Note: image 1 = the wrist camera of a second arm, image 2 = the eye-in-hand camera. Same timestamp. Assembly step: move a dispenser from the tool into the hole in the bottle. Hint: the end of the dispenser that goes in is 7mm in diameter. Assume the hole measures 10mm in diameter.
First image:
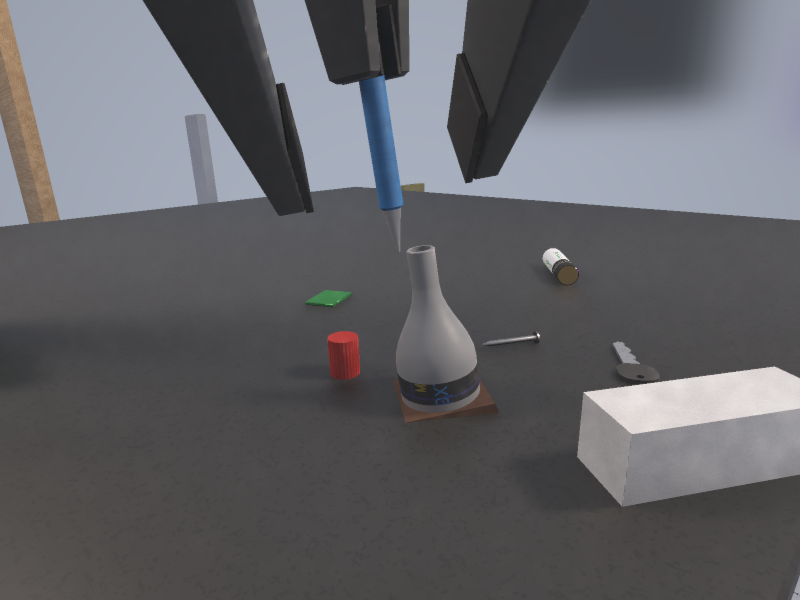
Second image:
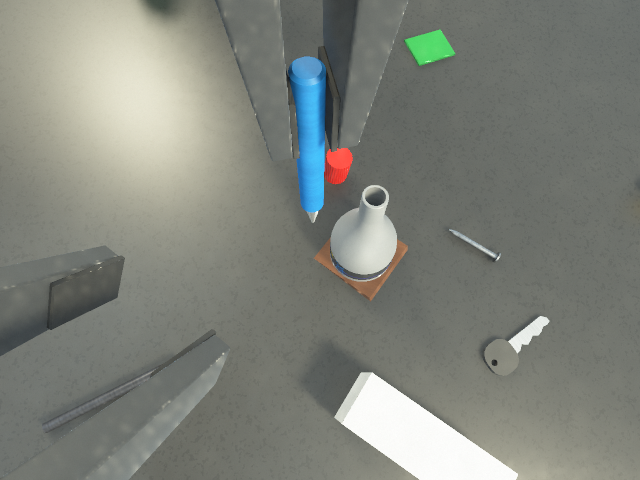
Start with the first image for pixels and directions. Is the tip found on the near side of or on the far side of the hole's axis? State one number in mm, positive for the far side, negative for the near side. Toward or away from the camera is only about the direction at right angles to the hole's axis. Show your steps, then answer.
The first image: tip at (398, 252), hole at (420, 248)
The second image: tip at (312, 221), hole at (375, 196)
Let g be the gap along the axis, d the offset away from the first image's camera, and s the offset to the right in the first image
s ≈ -9.3 mm
In the first image it looks 0.0 mm out along the axis: 0.97 g + 0.23 d = 0.0
In the second image it looks -17.0 mm out along the axis: 0.49 g + 0.77 d - 0.42 s = -17.0
Solving: g = 7.6 mm, d = -32.0 mm
=> -32.0

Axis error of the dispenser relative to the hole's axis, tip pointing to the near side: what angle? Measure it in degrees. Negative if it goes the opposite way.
0
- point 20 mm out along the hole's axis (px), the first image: (414, 205)
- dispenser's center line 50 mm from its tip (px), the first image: (377, 116)
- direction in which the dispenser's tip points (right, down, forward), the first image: [0.15, 0.93, 0.33]
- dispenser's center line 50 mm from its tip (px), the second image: (310, 155)
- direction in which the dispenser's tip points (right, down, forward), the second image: [0.00, 0.38, 0.93]
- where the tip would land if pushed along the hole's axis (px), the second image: (313, 228)
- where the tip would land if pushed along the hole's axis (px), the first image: (401, 271)

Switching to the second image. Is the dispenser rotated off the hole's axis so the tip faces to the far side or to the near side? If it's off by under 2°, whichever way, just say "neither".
neither
